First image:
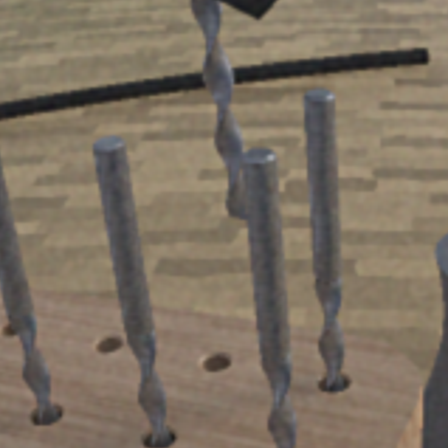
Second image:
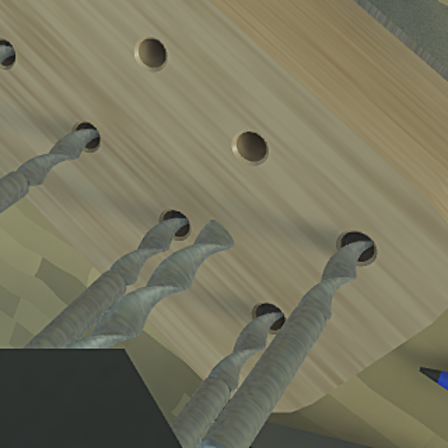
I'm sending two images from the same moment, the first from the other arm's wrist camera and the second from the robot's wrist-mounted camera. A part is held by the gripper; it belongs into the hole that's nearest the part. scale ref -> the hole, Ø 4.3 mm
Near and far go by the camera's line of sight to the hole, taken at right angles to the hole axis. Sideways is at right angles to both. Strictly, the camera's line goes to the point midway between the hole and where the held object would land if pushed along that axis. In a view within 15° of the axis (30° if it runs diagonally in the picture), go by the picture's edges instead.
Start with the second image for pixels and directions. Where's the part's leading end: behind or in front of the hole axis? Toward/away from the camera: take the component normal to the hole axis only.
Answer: in front

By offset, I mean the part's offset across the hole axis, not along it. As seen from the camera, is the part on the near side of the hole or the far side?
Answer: near
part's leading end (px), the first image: (241, 216)
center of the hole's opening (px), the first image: (215, 361)
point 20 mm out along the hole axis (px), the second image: (181, 212)
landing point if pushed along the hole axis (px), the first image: (255, 352)
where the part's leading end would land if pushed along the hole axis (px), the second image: (295, 155)
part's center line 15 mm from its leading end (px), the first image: (224, 114)
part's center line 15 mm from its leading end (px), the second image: (149, 298)
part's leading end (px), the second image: (222, 233)
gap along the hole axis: 22.5 mm
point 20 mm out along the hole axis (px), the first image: (200, 241)
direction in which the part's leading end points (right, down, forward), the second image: [0.63, -0.32, 0.71]
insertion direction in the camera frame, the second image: [0.58, -0.34, 0.74]
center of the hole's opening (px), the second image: (250, 148)

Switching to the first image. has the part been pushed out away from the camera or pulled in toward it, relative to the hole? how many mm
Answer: pushed out away from the camera, 1.2 mm

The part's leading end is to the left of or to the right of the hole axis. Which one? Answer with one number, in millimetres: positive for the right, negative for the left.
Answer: 5.9

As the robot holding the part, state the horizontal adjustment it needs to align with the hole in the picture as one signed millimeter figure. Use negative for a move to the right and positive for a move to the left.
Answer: +5.9 mm
